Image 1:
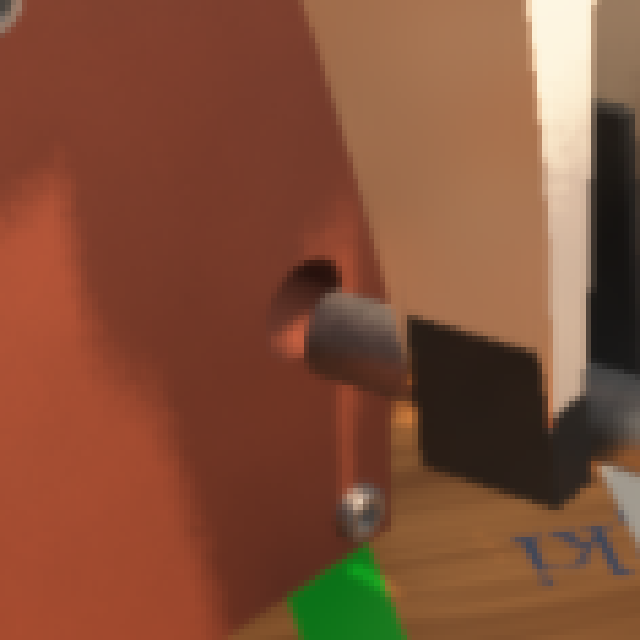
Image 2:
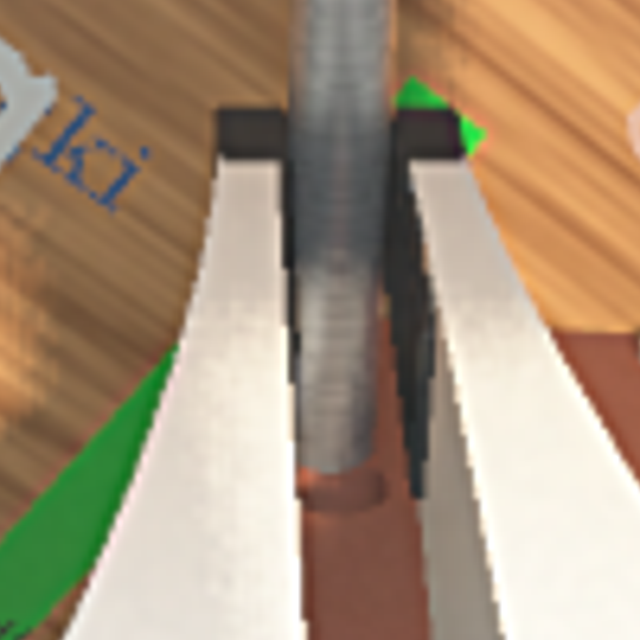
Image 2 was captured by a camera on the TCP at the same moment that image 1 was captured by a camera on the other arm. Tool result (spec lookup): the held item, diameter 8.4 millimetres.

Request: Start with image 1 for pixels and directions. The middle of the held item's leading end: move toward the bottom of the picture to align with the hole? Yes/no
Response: no

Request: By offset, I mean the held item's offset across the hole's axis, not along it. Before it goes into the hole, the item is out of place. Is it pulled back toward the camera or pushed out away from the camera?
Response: Pushed out

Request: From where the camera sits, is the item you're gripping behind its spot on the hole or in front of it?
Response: Behind

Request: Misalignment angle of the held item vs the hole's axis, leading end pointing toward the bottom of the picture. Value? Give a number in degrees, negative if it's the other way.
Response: 9

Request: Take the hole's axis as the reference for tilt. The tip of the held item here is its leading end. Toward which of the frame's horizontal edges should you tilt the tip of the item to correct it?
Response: Toward the top edge
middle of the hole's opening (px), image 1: [303, 309]
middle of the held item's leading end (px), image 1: [331, 333]
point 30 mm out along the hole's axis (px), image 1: [547, 439]
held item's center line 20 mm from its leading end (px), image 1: [503, 385]
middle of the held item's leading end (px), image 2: [328, 442]
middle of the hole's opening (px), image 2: [328, 482]
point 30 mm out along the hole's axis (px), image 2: [367, 177]
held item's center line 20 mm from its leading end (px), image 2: [335, 257]
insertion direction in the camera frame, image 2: [-0.09, 0.93, 0.35]
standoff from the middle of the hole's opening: 3 mm
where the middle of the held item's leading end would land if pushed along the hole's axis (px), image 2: [324, 473]
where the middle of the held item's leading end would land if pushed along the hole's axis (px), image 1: [305, 320]

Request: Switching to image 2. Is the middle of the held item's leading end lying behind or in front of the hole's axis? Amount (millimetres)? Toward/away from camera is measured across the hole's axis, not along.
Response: 1 mm behind

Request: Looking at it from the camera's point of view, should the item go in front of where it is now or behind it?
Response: front
